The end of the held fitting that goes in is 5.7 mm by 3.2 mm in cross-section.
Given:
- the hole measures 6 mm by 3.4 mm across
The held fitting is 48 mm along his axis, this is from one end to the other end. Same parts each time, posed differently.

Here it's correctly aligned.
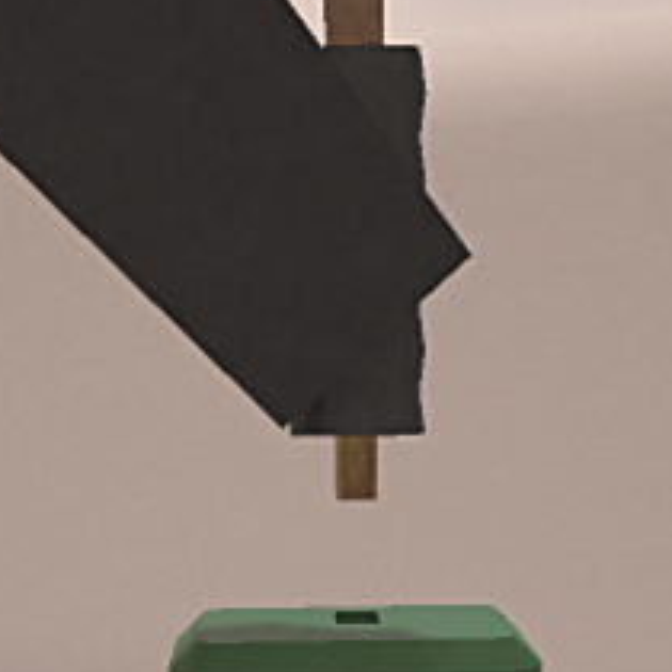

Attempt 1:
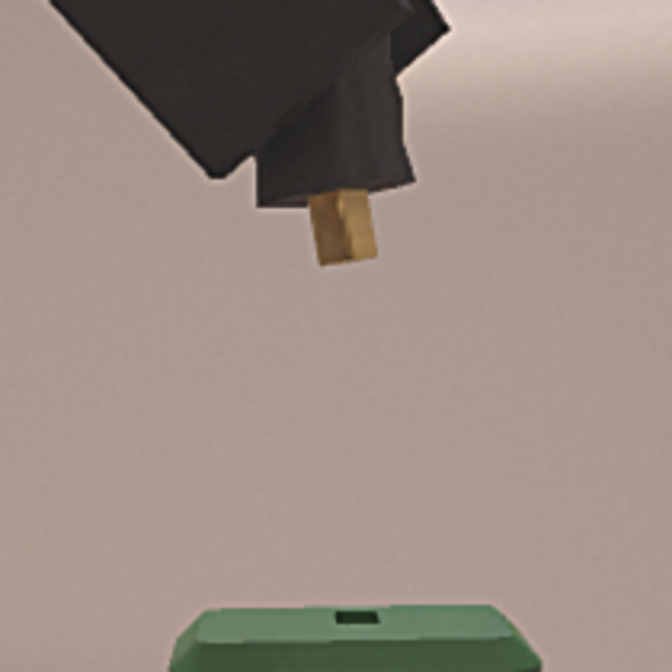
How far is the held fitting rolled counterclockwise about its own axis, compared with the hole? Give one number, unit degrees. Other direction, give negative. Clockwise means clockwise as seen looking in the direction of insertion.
-25
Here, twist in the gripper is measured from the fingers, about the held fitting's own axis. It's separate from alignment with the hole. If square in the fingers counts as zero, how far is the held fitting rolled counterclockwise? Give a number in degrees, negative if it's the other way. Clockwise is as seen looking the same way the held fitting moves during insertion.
-10
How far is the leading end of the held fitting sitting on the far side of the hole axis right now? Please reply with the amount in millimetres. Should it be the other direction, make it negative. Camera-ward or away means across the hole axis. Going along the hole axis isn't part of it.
3.4
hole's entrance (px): (356, 617)

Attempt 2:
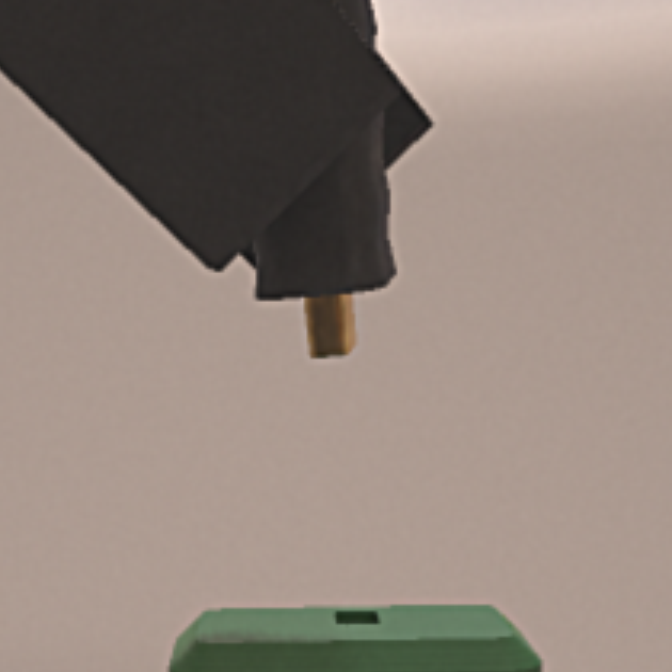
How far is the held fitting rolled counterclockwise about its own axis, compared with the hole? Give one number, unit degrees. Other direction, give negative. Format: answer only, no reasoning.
-11
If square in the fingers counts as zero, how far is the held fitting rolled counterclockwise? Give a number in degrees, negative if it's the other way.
1
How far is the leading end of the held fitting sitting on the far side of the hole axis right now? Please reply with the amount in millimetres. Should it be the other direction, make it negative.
4.1
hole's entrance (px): (356, 617)
